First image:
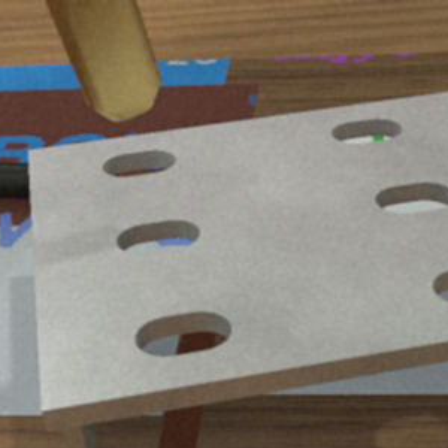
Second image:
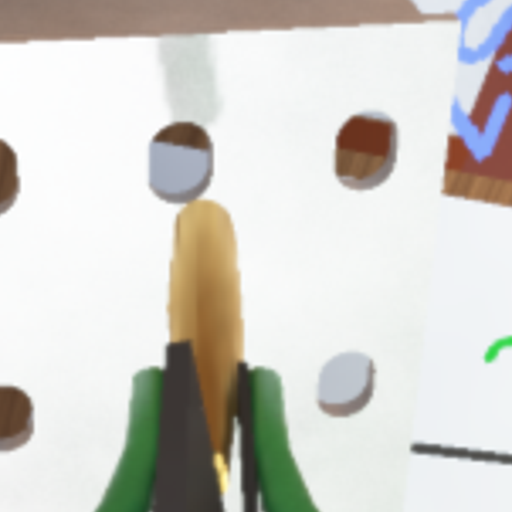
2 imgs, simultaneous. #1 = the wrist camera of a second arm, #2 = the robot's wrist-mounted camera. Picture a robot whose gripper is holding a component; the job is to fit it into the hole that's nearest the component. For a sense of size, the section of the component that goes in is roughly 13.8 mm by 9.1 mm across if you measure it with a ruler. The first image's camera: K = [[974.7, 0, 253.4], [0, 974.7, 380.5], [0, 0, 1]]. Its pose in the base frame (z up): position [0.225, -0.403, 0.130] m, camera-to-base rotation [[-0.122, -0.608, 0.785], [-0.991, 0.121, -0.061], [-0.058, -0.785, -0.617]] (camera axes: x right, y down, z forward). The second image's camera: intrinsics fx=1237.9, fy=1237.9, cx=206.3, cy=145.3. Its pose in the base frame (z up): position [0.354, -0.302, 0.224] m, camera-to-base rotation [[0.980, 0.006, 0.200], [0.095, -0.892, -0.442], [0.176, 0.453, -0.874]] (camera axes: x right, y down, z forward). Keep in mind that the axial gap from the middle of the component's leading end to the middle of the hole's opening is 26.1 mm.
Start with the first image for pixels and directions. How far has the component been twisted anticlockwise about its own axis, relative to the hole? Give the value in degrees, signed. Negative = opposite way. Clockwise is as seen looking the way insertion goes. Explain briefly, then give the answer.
Across its leading end, its midline runs from (109, 117) to (152, 99)
Matched to the hole, that would run from (108, 115) to (153, 101)
So it's rolled about 10° anticlockwise
=> 10

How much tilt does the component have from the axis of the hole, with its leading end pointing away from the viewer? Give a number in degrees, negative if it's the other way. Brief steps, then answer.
If it were straight, the component would be seen about 68° from end-on
It's seen about 58° from end-on
Its back end leans 68 - 58 = 10° toward the viewer, so its leading end points away from the viewer
=> 10

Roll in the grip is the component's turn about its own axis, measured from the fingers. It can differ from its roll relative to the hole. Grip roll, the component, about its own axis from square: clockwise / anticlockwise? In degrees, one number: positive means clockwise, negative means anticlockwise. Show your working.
Across its leading end, its midline runs from (109, 117) to (152, 99)
Square in the fingers, that would run from (108, 115) to (153, 101)
So it's rolled about 10° anticlockwise
=> -10

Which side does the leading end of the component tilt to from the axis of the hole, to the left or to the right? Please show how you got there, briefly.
Leading end at (130, 108)
10 mm back along its center line: (112, 59)
If it were straight, that would be at (122, 52)
The difference has a component of 10.9 px to the left
At about 5.95 px/mm, that's 10.9 / 5.95 = 1.8 mm
Its back end leans asin(1.8 / 10) = 10° that way, so its leading end points to the right
=> right
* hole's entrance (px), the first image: (158, 236)
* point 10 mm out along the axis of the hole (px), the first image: (152, 189)
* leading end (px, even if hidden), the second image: (206, 232)
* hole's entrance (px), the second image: (180, 163)
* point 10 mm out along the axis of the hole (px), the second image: (189, 191)
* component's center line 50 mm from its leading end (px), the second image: (205, 382)
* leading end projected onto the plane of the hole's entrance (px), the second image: (179, 154)
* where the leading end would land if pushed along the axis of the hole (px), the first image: (149, 238)
